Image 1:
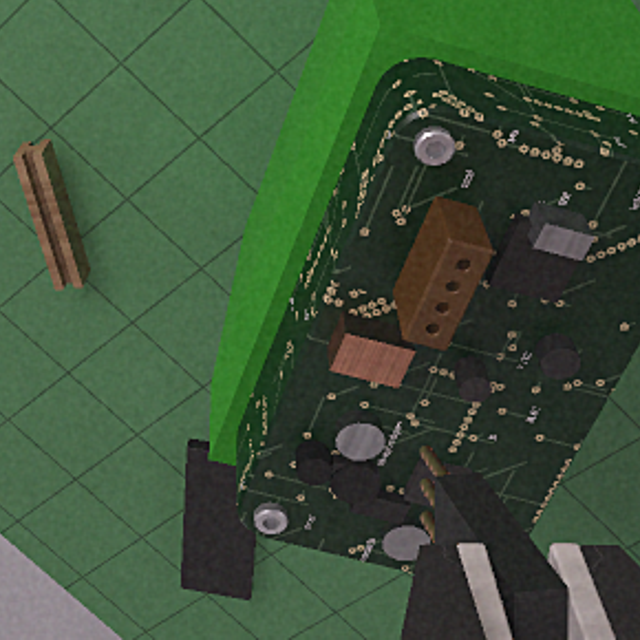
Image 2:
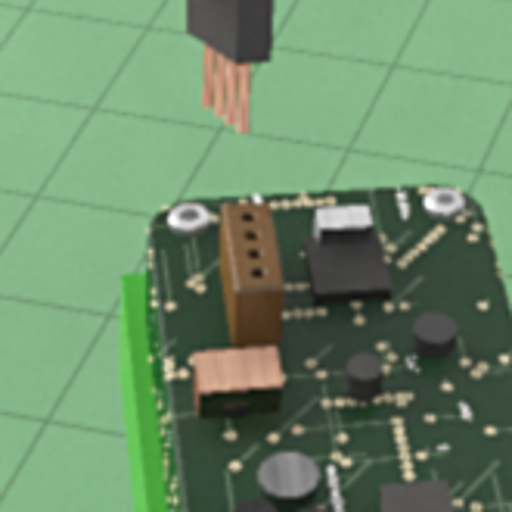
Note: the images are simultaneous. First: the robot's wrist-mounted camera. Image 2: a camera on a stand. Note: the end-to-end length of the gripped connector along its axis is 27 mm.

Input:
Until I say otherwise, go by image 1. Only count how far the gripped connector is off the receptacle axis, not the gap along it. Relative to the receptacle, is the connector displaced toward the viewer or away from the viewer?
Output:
Away from the viewer

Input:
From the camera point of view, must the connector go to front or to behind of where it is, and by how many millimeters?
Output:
To front, 3 mm

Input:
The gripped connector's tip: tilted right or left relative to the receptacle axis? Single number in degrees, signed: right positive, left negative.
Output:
-13.5

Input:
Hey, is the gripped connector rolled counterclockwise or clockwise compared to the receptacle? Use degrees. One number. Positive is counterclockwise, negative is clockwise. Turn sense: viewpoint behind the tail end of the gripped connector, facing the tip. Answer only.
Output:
16.2

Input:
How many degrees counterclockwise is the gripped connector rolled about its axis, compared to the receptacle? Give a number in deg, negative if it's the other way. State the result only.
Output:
16.2

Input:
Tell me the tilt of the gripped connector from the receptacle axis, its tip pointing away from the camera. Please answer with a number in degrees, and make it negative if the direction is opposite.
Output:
17.6

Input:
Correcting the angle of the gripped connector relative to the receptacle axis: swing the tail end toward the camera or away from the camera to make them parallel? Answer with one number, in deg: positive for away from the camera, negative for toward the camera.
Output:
17.6

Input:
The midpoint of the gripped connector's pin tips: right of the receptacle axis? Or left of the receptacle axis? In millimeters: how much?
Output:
Left, 8 mm

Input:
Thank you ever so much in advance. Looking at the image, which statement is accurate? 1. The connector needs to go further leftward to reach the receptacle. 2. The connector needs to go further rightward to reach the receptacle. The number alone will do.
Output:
2
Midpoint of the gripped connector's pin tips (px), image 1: (426, 501)
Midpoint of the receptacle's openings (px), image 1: (448, 298)
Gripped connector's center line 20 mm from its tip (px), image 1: (505, 626)
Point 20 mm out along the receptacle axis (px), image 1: (484, 420)
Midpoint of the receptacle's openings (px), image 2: (252, 244)
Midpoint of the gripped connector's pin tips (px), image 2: (225, 118)
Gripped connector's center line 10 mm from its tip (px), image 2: (228, 36)
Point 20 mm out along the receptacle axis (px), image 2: (259, 119)
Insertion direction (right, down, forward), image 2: [-0.15, 0.83, 0.54]
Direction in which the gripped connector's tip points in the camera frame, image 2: [-0.08, 0.98, 0.20]
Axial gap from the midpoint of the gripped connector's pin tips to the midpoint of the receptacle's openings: 26 mm
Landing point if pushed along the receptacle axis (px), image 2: (217, 283)
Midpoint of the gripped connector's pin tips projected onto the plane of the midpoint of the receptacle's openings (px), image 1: (390, 329)
